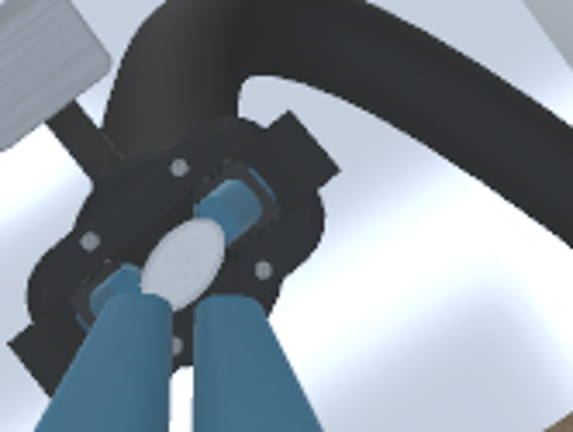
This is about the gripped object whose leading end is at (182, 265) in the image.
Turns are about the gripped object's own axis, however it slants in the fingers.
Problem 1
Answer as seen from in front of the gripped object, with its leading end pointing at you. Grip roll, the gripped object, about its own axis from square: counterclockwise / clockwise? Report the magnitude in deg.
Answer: 11 deg counterclockwise
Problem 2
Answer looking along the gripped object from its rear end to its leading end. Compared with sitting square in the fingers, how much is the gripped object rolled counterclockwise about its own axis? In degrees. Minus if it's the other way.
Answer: -11
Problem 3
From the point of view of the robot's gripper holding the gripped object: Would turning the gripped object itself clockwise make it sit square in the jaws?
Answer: no
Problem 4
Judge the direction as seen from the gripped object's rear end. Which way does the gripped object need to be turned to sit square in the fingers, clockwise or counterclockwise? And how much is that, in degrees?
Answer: 11 deg counterclockwise
